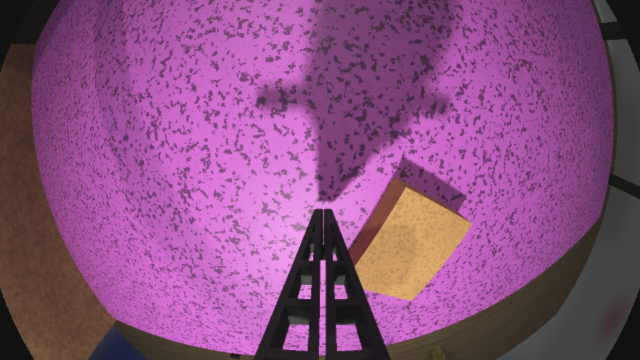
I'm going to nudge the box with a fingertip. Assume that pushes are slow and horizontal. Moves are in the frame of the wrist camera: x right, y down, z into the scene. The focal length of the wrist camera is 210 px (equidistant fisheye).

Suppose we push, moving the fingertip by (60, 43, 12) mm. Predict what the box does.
It slides, and turns counterclockwise by about 30° (seen from above).
